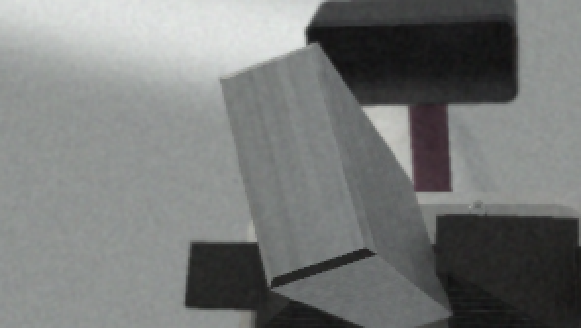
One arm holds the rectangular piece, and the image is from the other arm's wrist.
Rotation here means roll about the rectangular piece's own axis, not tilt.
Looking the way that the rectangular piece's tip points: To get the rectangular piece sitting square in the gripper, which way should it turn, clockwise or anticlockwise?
anticlockwise
